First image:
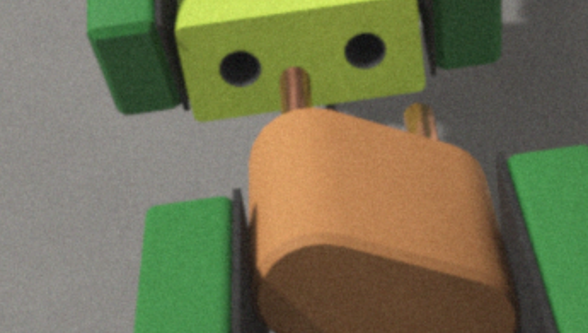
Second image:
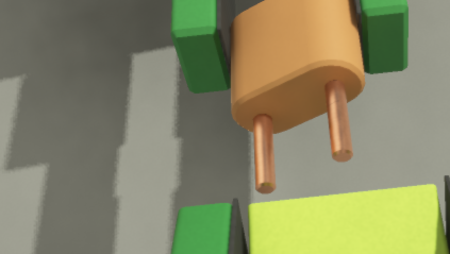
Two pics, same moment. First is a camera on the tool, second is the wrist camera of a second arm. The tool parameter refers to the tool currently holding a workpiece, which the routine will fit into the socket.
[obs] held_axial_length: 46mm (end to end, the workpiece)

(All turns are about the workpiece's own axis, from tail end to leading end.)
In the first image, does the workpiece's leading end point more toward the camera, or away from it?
Away
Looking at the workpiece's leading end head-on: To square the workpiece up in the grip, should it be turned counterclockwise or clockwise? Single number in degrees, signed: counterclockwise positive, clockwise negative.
-28
